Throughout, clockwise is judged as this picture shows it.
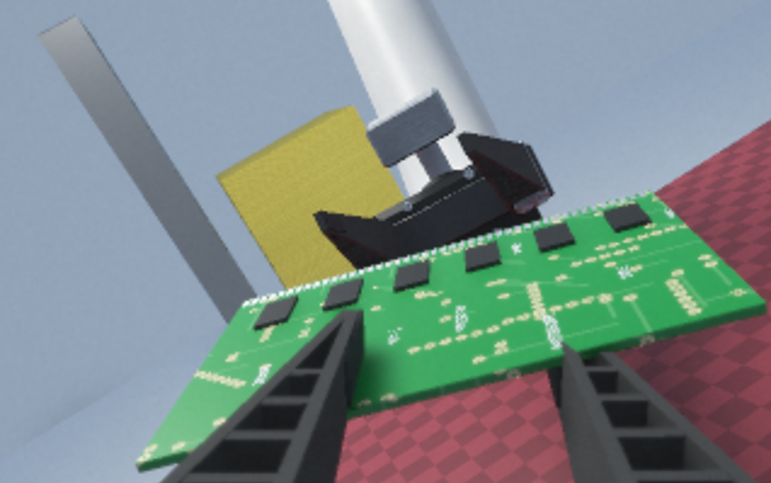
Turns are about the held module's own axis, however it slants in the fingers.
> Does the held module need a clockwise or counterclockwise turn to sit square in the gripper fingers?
clockwise
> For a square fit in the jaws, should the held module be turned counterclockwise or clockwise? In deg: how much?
15 degrees clockwise
